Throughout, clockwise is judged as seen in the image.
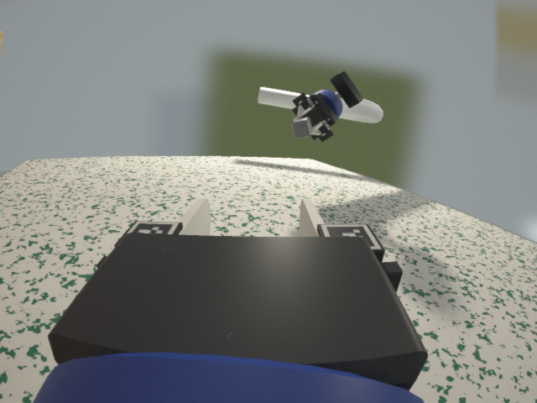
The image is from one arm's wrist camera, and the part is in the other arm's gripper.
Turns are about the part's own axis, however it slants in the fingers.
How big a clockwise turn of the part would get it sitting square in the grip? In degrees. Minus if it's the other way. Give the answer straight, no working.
-22.7
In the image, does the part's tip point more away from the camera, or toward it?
Toward
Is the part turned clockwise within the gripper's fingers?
Yes
